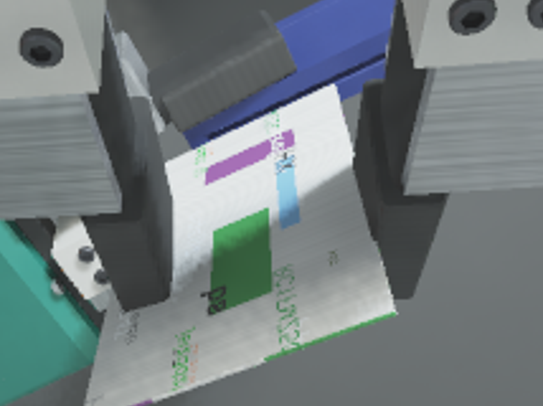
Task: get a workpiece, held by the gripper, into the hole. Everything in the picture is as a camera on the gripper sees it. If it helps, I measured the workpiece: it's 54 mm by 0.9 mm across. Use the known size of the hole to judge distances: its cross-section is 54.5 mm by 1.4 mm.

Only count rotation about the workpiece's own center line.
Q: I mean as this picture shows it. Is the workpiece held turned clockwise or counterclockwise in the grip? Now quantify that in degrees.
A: counterclockwise, 23°
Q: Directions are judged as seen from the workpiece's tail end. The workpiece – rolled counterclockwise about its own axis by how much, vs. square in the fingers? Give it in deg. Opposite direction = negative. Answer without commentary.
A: 23
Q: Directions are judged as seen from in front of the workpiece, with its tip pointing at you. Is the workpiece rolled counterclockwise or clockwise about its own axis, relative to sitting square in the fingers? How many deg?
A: clockwise, 23°
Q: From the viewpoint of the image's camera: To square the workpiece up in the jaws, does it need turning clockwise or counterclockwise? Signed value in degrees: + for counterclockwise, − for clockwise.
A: -23
